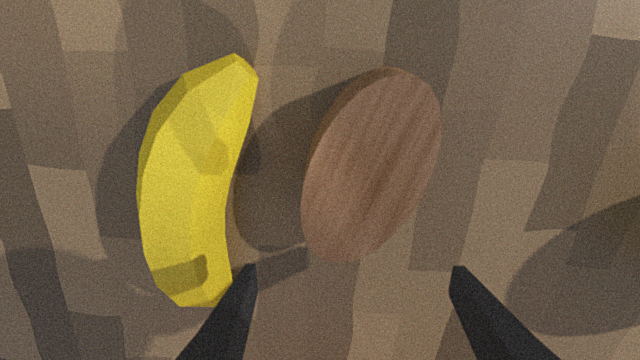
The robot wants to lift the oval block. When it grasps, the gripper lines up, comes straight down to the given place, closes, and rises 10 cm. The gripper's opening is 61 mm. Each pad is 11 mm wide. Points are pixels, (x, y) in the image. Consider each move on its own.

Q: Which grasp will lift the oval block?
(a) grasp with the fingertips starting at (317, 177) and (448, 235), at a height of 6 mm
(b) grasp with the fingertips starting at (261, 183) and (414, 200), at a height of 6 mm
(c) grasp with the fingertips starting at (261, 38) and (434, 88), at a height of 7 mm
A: (b)

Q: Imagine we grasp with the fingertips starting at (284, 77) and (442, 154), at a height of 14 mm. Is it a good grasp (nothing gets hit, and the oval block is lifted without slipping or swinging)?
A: Yes

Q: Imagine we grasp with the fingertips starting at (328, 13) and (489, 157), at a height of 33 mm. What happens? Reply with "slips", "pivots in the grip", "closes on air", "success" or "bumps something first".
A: closes on air
